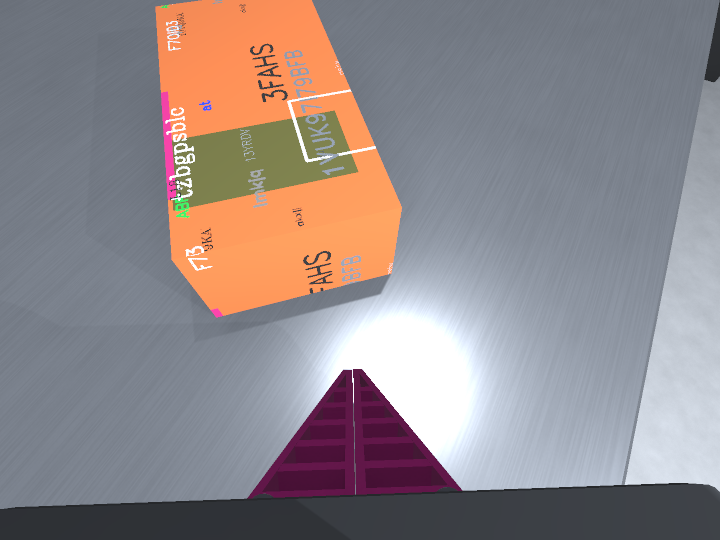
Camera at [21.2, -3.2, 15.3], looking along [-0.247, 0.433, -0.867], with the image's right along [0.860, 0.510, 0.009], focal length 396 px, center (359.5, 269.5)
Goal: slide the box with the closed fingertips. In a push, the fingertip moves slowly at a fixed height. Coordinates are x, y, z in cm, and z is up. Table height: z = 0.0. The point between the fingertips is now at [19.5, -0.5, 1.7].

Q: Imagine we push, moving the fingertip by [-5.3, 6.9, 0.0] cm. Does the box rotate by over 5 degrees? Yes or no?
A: Yes
